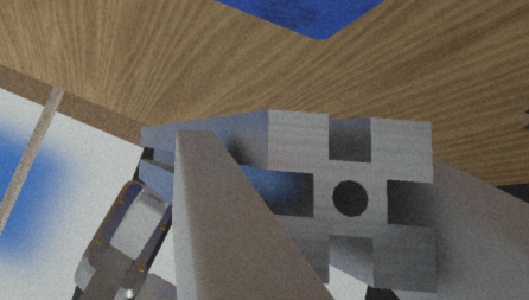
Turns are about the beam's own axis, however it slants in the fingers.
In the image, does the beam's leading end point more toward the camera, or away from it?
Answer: Away
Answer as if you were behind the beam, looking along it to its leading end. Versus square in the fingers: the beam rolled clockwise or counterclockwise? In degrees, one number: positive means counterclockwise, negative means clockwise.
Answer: -4
